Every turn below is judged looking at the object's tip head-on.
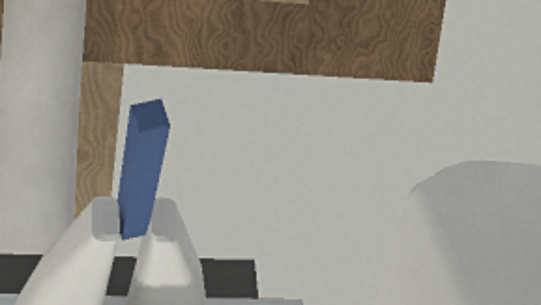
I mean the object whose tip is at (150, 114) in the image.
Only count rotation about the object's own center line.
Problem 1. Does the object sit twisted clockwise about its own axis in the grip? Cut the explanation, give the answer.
no
